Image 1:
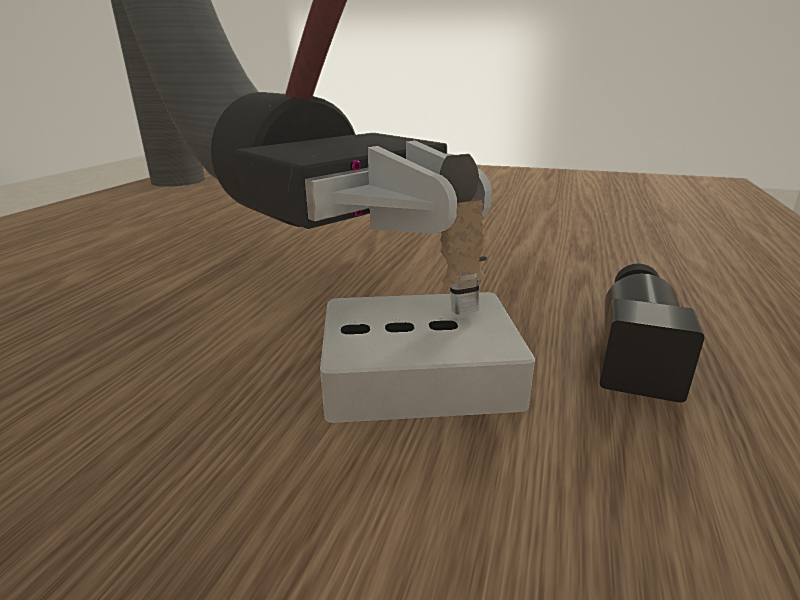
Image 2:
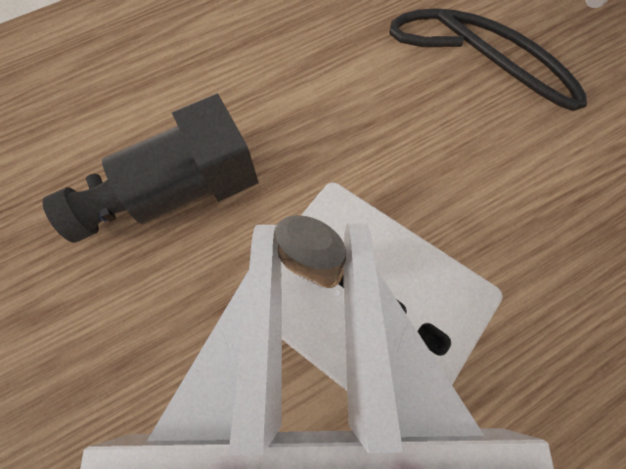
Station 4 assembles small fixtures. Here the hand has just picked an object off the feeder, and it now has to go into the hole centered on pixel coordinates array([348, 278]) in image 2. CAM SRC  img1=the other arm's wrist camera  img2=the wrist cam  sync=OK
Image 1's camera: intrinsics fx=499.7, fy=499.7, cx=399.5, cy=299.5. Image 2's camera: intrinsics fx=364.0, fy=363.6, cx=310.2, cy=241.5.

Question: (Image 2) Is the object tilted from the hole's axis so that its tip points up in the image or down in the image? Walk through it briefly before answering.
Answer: Tip at x=314, y=273
50 mm back along its center line: x=311, y=248
If it were straight, that would be at x=314, y=222
The difference has a component of 25.9 px down in the image
At about 3.79 px/mm, that's 25.9 / 3.79 = 6.8 mm
Its top leans asin(6.8 / 50) = 8° that way, so its tip points up in the image
Answer: Up
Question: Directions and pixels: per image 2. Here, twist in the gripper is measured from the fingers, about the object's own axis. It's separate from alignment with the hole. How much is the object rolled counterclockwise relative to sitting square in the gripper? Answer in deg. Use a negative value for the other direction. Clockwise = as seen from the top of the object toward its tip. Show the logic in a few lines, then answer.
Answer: Across its tip, its midline runs from x=301, y=267 to x=328, y=280
Square in the fingers, that would run from x=299, y=274 to x=330, y=273
So it's rolled about 26° clockwise
Answer: -26
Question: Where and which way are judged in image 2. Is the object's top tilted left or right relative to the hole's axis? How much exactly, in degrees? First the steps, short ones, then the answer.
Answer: Tip at x=314, y=273
50 mm back along its center line: x=311, y=248
If it were straight, that would be at x=314, y=222
The difference has a component of 2.7 px left
At about 4.06 px/mm, that's 2.7 / 4.06 = 0.7 mm
Its top leans asin(0.7 / 50) = 1° that way, so its tip points right
Answer: Left, 1°
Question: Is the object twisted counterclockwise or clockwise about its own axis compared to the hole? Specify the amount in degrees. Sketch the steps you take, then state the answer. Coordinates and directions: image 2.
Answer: Across its tip, its midline runs from x=301, y=267 to x=328, y=280
Matched to the hole, that would run from x=302, y=264 to x=327, y=282
So it's rolled about 12° counterclockwise
Answer: Counterclockwise, 12°
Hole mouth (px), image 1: x=443, y=325
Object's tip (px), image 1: x=465, y=310
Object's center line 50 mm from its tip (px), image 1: x=460, y=195
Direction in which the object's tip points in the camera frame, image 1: [0.09, 0.94, 0.32]
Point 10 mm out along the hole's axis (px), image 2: x=350, y=271
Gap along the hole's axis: 3.3 mm
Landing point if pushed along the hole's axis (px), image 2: x=314, y=275
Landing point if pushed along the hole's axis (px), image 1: x=465, y=316
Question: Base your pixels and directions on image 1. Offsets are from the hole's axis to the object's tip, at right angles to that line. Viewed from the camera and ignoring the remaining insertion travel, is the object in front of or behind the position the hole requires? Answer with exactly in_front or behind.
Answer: behind
